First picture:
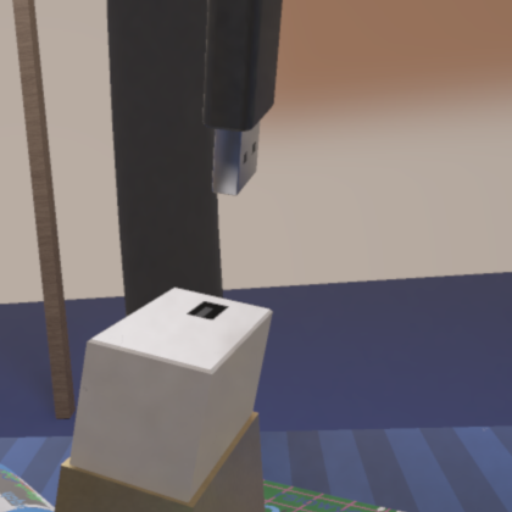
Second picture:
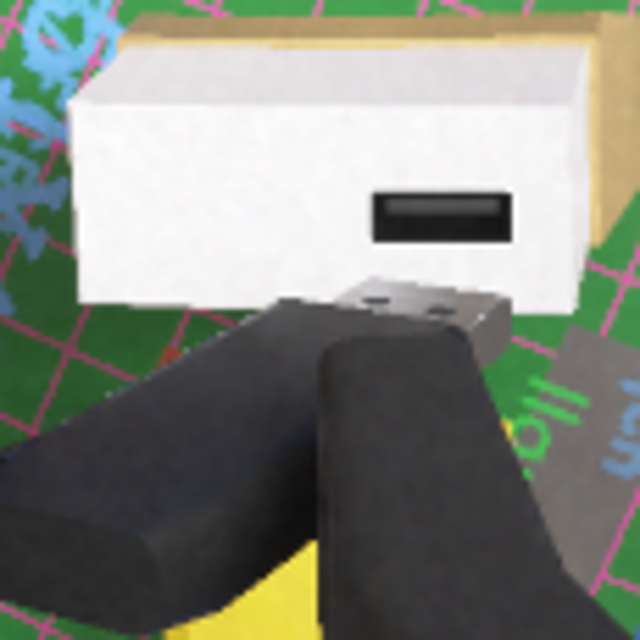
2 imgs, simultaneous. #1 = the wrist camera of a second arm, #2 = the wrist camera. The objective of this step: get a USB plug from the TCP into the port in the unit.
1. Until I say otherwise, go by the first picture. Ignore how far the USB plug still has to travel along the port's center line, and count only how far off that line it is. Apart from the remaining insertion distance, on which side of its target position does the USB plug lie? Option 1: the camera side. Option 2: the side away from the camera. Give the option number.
2
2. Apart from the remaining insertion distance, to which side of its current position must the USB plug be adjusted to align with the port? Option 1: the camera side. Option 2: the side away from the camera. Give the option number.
1
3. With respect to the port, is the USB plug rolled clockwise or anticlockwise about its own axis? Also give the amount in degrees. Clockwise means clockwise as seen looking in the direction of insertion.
2 degrees clockwise
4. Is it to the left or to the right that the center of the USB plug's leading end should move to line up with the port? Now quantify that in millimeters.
0.6 mm left
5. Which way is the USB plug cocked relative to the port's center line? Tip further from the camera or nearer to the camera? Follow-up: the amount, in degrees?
16 degrees further
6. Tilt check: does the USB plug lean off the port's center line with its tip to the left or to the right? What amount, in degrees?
6 degrees right
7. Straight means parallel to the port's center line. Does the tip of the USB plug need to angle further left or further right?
Further left
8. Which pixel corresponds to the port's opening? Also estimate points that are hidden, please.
(208, 310)
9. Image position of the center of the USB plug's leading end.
(234, 182)
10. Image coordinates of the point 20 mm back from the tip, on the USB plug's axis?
(241, 68)
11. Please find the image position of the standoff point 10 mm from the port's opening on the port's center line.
(218, 255)
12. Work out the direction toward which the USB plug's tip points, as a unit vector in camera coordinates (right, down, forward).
[0.05, 0.87, 0.49]
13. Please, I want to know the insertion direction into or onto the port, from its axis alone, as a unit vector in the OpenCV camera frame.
[-0.12, 0.96, 0.26]
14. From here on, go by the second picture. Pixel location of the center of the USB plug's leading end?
(439, 311)
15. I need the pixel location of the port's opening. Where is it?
(440, 217)
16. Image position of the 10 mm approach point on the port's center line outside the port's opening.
(424, 256)
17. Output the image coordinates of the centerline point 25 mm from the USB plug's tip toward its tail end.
(283, 419)
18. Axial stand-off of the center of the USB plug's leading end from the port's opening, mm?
22.9 mm
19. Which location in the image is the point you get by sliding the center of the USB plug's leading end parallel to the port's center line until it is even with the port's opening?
(474, 216)
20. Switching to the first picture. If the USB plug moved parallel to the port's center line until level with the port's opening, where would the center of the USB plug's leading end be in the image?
(211, 306)
